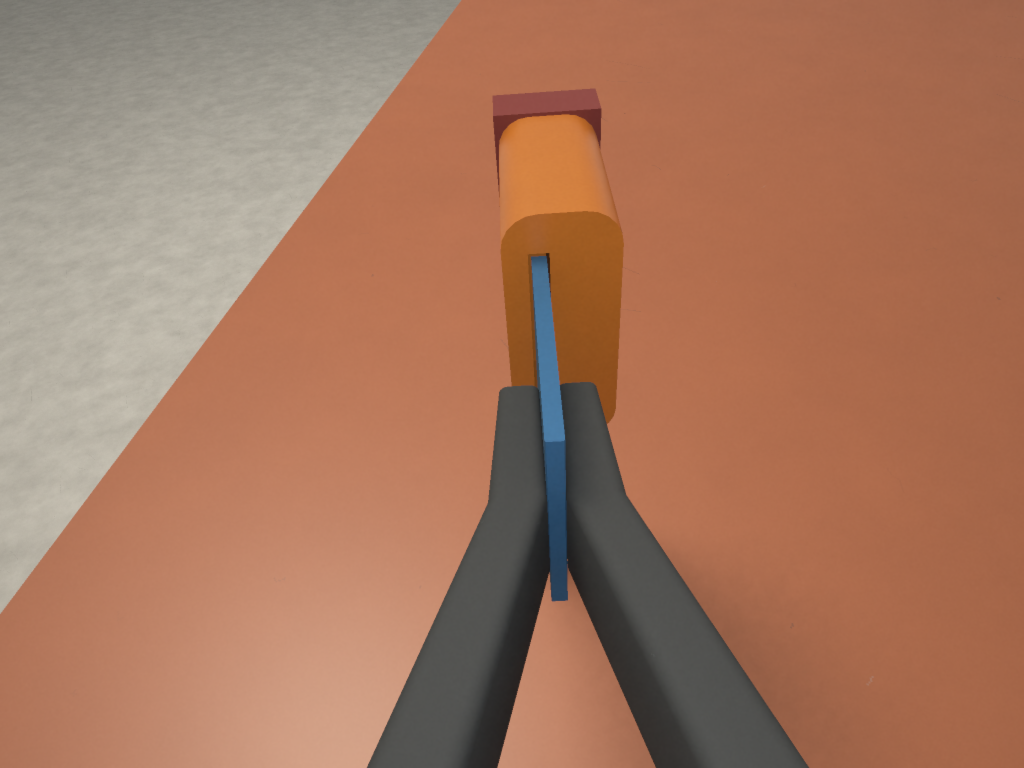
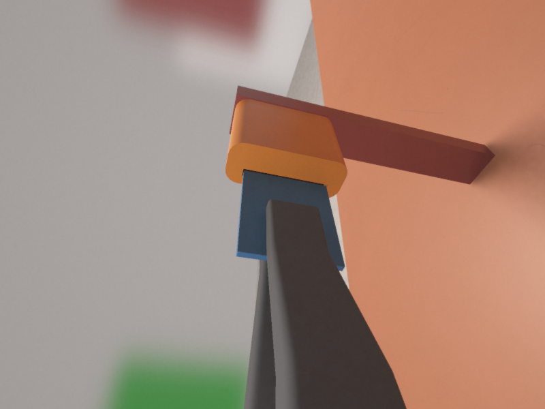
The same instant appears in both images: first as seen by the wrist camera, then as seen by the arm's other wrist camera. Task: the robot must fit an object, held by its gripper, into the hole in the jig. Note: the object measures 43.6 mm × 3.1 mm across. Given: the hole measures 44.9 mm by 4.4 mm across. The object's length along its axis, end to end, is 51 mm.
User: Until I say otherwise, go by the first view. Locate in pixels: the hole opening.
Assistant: [542, 341]

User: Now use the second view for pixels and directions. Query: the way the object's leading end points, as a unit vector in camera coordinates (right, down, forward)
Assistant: [-0.02, -0.67, 0.75]

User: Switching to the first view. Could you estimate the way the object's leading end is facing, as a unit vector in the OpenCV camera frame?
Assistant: [-0.02, -0.67, 0.75]

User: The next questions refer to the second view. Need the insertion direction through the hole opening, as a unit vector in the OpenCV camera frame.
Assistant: [-0.02, -0.66, 0.75]

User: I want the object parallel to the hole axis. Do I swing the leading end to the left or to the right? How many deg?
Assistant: 0°

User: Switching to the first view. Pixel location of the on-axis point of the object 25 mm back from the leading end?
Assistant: [548, 421]

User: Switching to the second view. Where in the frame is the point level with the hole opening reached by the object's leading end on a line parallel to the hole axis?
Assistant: [285, 180]

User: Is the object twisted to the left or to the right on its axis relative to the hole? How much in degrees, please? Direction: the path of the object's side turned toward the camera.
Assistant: 0°

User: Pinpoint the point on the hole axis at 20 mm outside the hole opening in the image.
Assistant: [288, 207]

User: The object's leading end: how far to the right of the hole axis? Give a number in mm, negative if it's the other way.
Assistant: 0

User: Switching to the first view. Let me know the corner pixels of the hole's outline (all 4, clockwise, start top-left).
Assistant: [527, 254], [549, 252], [554, 413], [536, 414]

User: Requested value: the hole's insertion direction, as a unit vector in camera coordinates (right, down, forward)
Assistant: [-0.02, -0.67, 0.75]

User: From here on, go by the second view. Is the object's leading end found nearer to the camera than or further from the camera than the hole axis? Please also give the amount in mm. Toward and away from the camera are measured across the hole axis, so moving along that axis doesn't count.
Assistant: 0 mm

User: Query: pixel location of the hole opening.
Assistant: [285, 180]

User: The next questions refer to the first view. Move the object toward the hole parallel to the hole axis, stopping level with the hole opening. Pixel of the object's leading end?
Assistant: [542, 340]

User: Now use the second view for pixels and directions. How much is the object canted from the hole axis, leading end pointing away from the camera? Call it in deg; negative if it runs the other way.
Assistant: 0

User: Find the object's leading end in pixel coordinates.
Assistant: [285, 180]

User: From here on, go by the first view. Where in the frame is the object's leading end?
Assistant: [542, 341]

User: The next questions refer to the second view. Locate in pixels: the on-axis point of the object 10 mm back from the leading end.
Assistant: [286, 193]
